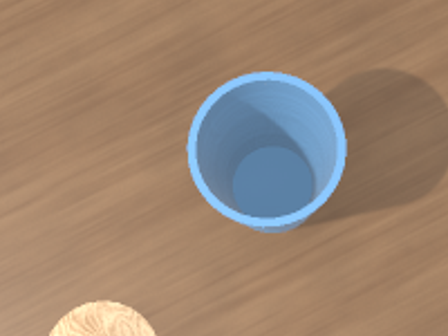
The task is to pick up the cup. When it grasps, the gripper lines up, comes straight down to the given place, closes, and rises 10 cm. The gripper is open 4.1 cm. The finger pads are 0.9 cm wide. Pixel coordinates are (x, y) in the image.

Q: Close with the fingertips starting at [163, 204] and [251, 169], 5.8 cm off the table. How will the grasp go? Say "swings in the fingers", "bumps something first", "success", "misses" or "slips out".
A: success
